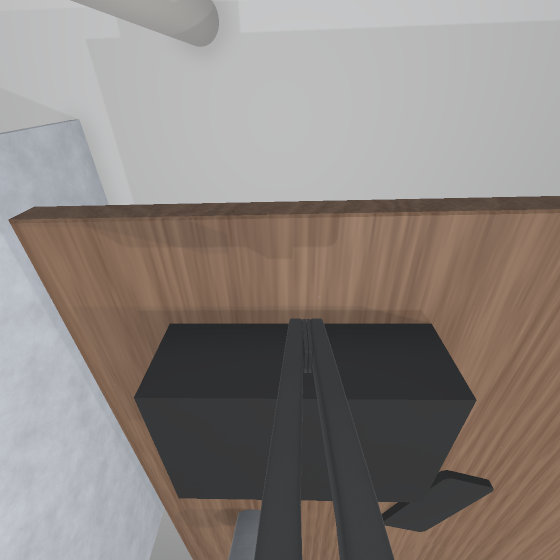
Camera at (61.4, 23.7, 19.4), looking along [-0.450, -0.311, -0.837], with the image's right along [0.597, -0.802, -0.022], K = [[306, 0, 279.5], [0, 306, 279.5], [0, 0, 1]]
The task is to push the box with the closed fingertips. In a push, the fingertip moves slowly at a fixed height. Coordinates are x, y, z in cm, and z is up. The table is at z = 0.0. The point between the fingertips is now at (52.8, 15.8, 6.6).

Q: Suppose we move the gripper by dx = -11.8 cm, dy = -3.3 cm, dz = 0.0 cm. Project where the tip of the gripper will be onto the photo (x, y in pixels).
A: (240, 440)

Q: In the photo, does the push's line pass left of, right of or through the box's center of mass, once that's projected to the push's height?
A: Left of it

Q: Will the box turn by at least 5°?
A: Yes

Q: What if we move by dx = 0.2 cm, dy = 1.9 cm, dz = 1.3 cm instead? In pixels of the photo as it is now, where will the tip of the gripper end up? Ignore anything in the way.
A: (280, 326)

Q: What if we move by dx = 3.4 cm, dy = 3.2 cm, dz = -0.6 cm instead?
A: (299, 248)

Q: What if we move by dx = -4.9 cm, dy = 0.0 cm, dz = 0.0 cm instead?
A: (256, 374)

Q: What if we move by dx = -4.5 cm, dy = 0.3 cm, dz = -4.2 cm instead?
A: (261, 324)

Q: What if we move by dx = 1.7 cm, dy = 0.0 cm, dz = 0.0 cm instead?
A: (326, 309)

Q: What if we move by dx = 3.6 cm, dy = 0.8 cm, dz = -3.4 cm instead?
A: (331, 247)
